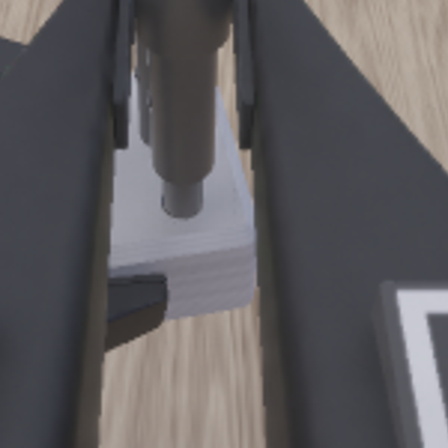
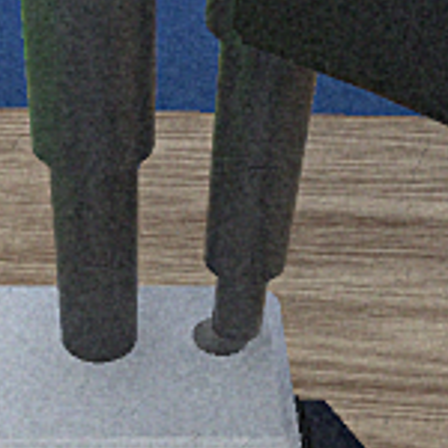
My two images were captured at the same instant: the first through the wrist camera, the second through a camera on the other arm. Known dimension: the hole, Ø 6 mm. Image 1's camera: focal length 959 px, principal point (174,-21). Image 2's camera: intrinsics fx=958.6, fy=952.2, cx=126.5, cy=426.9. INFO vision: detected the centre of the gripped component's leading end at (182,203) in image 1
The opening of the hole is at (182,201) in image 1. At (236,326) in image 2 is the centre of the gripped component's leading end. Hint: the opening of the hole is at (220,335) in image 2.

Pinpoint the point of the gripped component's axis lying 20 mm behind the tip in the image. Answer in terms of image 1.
(183,103)
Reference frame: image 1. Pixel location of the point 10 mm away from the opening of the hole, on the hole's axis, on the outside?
(182,154)
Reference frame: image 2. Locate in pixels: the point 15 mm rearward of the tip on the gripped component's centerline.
(250,209)
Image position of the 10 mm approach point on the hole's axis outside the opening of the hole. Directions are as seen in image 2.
(228,262)
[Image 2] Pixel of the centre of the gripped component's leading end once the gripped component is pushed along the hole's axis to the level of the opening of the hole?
(235,337)
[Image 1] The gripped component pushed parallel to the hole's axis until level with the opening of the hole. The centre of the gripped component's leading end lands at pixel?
(182,210)
